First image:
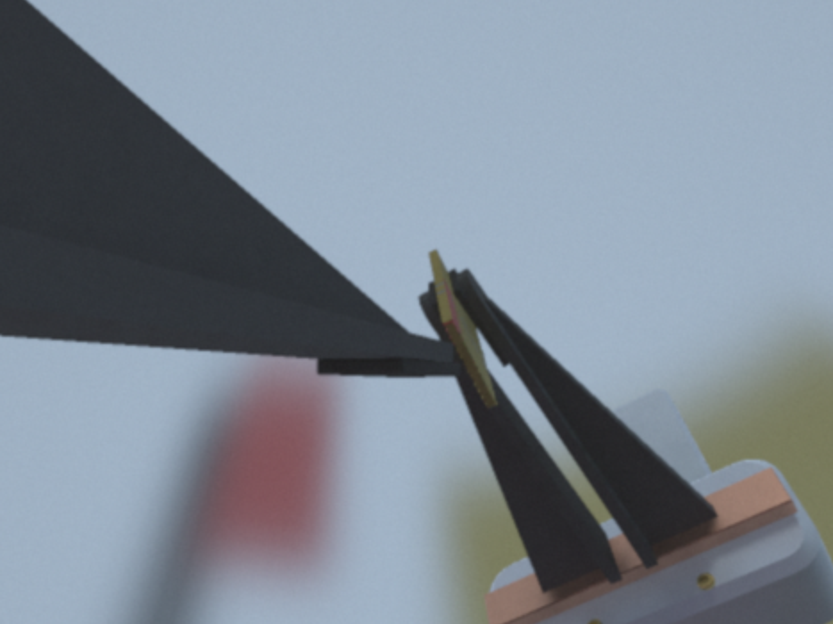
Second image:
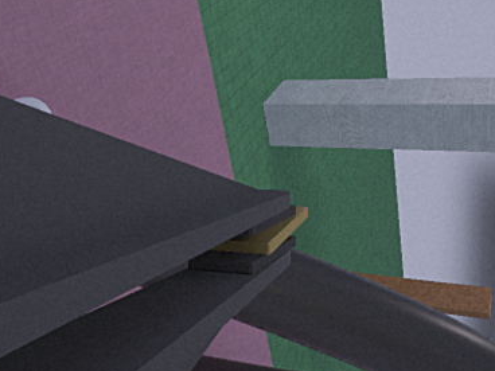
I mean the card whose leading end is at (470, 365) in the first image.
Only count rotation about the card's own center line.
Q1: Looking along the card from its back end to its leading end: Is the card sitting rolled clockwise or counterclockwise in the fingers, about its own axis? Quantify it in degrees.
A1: Counterclockwise, 7 deg
